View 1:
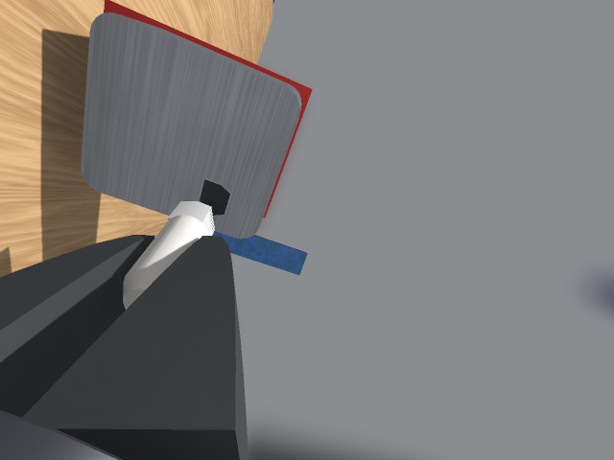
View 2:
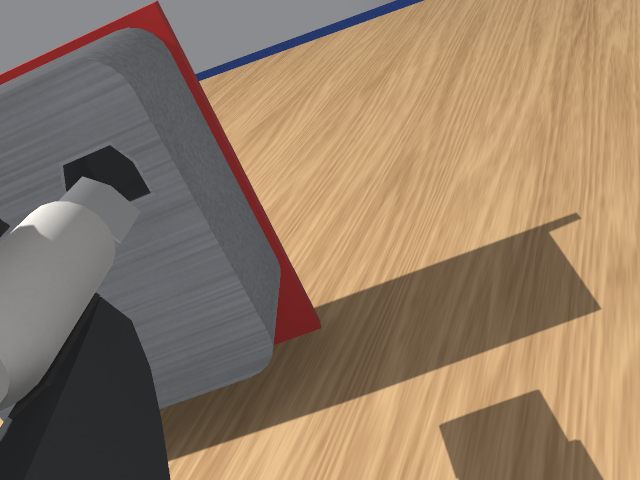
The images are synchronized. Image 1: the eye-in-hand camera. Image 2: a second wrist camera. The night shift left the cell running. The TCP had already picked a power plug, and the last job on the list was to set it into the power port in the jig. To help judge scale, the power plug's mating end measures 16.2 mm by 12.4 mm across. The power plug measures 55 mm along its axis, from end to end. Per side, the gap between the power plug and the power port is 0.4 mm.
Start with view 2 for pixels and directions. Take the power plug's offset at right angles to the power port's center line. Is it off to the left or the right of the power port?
right
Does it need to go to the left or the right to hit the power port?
left
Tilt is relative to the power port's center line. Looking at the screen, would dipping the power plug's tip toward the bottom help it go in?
No
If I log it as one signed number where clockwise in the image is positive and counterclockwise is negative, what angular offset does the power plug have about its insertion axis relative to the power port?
-21°
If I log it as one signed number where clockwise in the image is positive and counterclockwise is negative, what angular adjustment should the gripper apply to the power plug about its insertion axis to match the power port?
21°
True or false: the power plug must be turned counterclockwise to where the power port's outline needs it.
False
